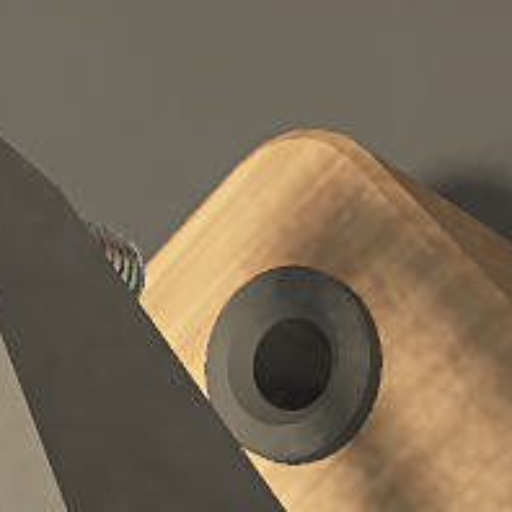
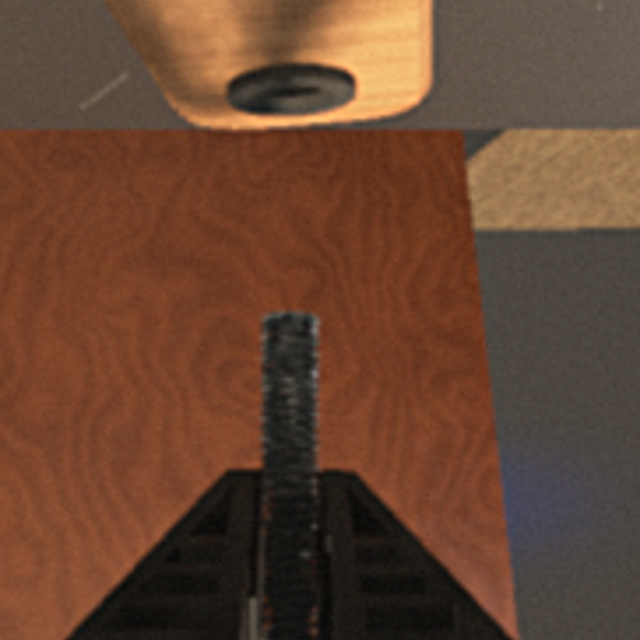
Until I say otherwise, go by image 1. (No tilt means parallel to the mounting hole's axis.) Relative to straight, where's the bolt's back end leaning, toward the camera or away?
It's leaning toward the camera.
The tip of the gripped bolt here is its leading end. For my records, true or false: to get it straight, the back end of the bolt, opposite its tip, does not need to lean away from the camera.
False
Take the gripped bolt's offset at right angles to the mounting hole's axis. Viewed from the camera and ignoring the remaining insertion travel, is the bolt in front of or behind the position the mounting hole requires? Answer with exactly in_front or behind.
in_front
